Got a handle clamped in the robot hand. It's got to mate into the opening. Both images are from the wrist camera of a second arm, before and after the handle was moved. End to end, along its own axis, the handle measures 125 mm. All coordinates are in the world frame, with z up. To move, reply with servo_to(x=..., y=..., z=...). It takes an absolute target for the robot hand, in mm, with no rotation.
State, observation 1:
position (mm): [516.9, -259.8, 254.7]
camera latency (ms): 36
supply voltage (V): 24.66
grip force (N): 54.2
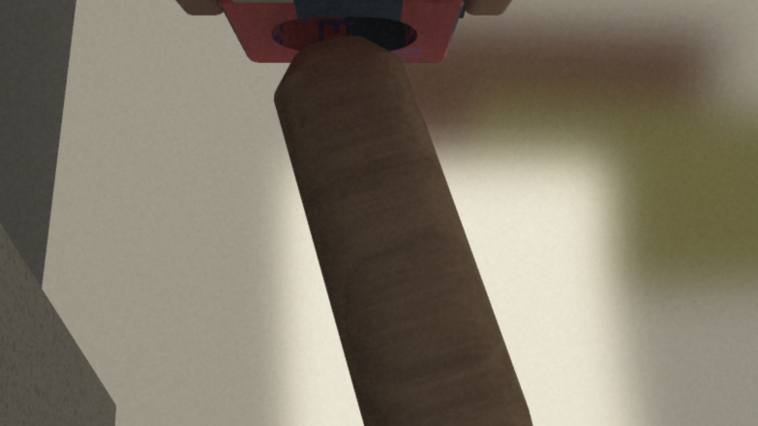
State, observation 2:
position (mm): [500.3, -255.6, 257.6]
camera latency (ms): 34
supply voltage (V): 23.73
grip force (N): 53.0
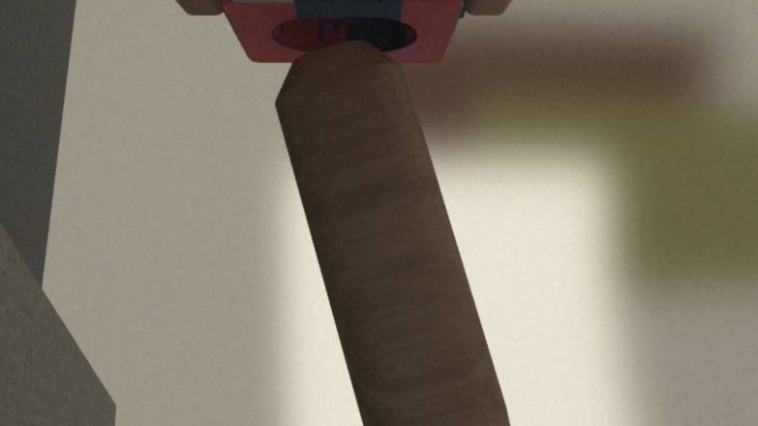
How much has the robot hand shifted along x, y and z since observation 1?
[-16.6, 4.2, 2.9]
